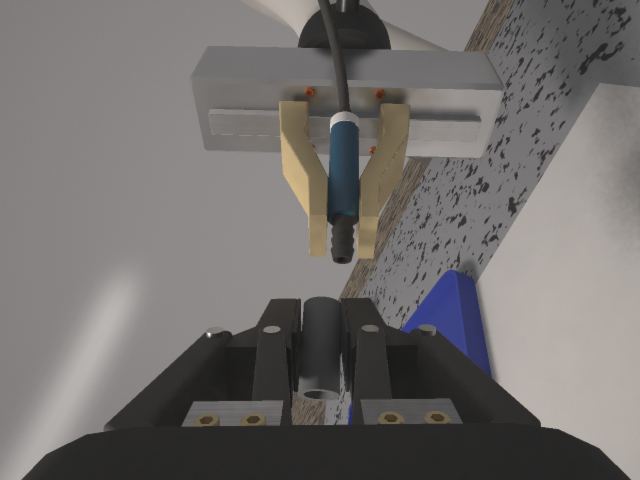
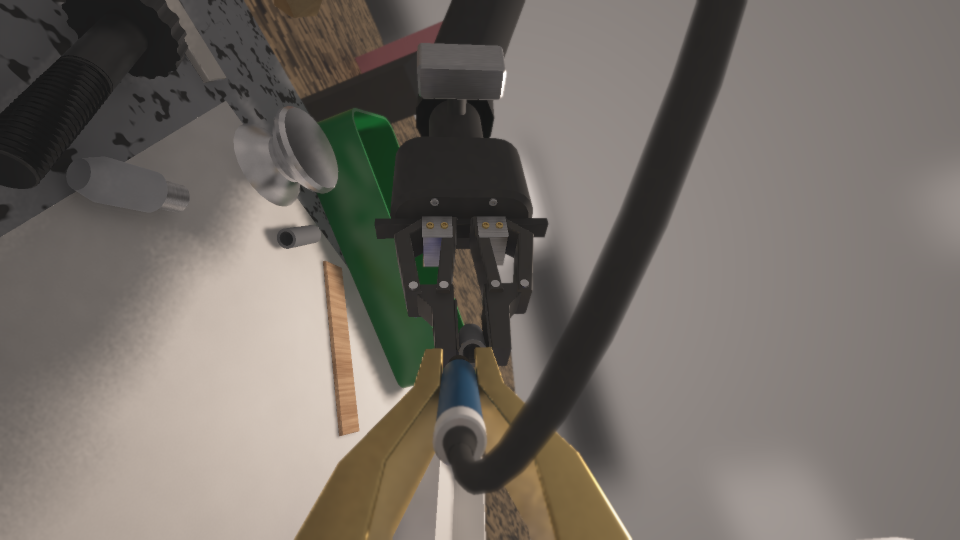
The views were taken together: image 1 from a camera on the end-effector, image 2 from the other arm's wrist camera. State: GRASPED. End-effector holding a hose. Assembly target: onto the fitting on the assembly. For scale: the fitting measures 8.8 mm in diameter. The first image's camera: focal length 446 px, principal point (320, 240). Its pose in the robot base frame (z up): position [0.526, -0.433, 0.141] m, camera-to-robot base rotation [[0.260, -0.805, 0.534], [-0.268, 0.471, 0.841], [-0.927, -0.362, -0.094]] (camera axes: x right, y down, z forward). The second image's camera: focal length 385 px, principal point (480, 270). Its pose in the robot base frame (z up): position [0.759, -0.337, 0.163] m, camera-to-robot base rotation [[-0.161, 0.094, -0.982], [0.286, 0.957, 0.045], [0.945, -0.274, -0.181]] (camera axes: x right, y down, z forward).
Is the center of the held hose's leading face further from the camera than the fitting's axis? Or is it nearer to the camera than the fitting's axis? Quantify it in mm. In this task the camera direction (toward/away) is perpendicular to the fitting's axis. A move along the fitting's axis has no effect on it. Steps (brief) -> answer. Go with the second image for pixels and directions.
The second image: leading end at (472, 353), fitting at (458, 363)
The first image: leading end at (322, 304), fitting at (342, 259)
Let g be the gap along the axis, d the offset away from the second image's camera, and s the offset to the right in the second image
s ≈ 6.4 mm
In the second image it looks 4.1 mm out along the axis: 0.26 g - 0.96 d + 0.07 s = 4.1
In the first image it looks 15.5 mm out along the axis: 0.89 g + 0.46 d - 0.05 s = 15.5
Solving: g = 17.3 mm, d = 0.9 mm
So: 0.9 mm further
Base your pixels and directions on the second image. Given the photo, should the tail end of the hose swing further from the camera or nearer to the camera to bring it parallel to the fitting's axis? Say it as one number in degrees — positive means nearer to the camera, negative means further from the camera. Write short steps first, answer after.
Leading end at (472, 353)
30 mm back along its center line: (470, 335)
If it were straight, that would be at (470, 339)
The difference has a component of 4.0 px nearer to the camera
At about 1.87 px/mm, that's 4.0 / 1.87 = 2.1 mm
Its tail end leans asin(2.1 / 30) = 4° that way, so its leading end points further from the camera
So: -4
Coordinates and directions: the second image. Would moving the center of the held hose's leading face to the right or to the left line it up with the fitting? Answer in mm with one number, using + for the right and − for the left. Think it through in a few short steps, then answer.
Leading end at (472, 353), fitting at (458, 363)
Gap along the axis ≈ 17.4 mm
Pushed straight on, it lands at (474, 363)
Its miss has a component of 15.5 px to the right
Scale that way ≈ 2.45 px/mm
Offset = 15.5 / 2.45 = 6.3 mm
So: -6.3
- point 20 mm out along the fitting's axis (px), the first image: (341, 312)
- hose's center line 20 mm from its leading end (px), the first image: (320, 361)
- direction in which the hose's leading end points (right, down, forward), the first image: [0.05, -0.83, 0.56]
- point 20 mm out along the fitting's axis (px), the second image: (458, 351)
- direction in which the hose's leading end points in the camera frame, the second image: [0.05, 0.10, -0.99]
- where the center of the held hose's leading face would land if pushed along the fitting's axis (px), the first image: (324, 259)
